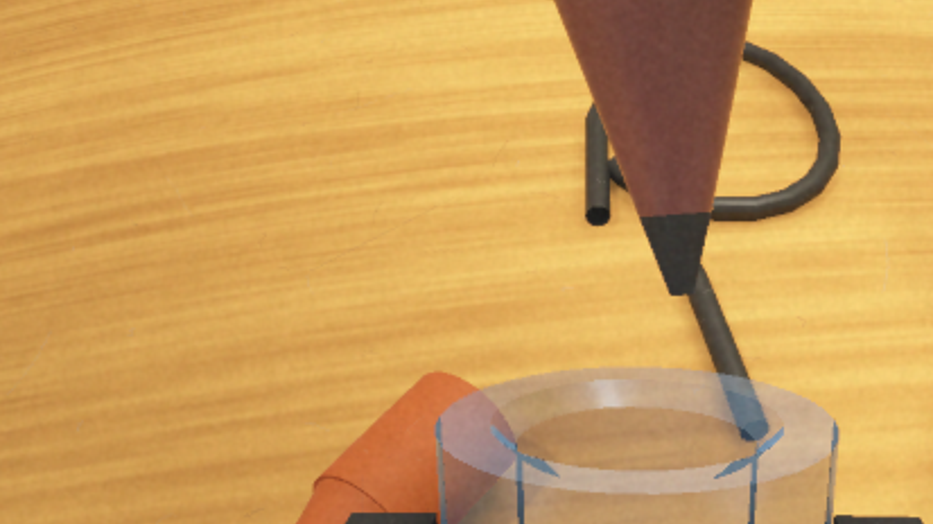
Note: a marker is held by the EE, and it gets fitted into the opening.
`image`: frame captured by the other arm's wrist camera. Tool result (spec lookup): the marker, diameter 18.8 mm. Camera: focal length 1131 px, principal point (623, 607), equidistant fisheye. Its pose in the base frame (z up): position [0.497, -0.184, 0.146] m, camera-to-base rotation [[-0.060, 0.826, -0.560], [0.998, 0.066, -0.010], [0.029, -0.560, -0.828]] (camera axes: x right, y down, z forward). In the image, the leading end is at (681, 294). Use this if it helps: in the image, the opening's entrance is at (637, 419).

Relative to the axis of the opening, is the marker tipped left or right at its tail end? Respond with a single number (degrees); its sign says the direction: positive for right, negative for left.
-6
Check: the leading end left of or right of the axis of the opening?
right
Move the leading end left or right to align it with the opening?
left
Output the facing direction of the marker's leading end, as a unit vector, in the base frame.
[0.59, 0.15, -0.80]
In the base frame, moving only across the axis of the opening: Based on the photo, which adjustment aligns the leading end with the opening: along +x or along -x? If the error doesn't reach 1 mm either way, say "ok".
ok
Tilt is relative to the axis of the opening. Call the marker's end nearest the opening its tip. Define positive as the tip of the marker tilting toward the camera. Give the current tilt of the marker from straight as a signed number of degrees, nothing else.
8
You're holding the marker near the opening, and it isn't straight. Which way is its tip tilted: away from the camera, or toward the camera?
toward
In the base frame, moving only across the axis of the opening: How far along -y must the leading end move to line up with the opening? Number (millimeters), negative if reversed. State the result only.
+3
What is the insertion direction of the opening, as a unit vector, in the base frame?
[0.47, 0.05, -0.88]
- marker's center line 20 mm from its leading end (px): (659, 42)
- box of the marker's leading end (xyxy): [669, 293, 693, 295]
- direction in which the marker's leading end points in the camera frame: [0.09, 0.94, 0.33]
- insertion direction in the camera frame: [-0.01, 0.89, 0.46]
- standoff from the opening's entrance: 10 mm
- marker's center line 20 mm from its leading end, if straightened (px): (686, 38)
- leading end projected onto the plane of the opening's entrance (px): (679, 419)
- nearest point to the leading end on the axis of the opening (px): (638, 294)
